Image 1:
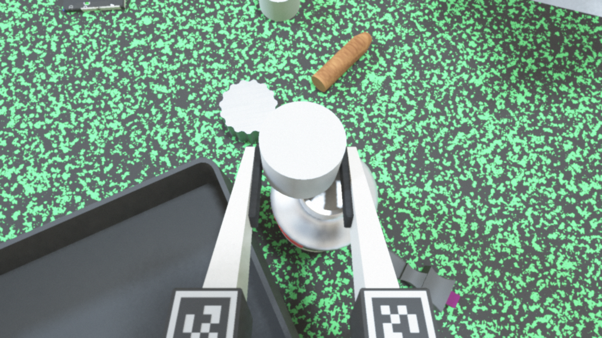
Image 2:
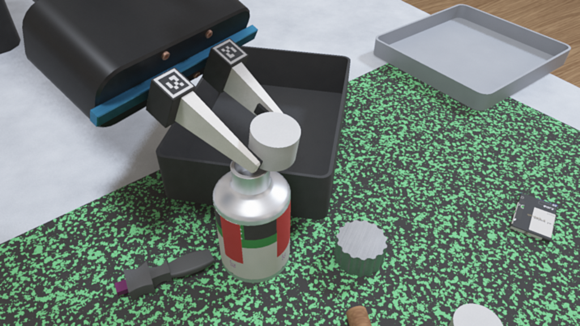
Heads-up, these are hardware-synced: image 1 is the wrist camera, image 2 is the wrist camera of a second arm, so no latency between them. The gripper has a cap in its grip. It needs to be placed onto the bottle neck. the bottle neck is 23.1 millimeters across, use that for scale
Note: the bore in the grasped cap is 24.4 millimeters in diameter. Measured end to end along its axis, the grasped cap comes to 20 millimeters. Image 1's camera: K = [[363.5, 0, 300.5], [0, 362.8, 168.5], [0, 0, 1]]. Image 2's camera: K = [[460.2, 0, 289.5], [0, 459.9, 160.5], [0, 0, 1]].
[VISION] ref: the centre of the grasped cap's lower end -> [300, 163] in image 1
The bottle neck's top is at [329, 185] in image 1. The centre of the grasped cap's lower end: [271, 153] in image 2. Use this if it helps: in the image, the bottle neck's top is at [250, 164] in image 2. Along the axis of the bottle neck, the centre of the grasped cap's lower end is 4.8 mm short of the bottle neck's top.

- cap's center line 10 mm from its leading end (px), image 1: [301, 151]
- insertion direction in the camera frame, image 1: [-0.02, 0.23, 0.97]
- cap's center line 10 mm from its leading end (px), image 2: [273, 141]
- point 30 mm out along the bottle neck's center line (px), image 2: [247, 123]
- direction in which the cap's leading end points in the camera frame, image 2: [-0.13, 0.67, 0.73]
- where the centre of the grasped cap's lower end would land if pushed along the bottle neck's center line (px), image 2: [272, 159]
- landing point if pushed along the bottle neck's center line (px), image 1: [300, 166]
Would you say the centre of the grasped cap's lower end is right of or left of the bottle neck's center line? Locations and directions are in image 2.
right
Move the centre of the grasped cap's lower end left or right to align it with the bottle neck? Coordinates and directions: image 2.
left
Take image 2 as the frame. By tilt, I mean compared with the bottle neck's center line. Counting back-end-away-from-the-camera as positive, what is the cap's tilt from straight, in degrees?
-7 degrees
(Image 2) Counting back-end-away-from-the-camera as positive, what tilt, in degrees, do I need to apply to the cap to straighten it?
7 degrees
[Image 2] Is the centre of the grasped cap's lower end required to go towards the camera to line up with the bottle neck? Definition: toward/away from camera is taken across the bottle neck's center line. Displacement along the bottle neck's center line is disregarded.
yes
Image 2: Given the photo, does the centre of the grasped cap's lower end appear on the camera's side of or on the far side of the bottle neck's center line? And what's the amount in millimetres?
3.7 mm to the far side
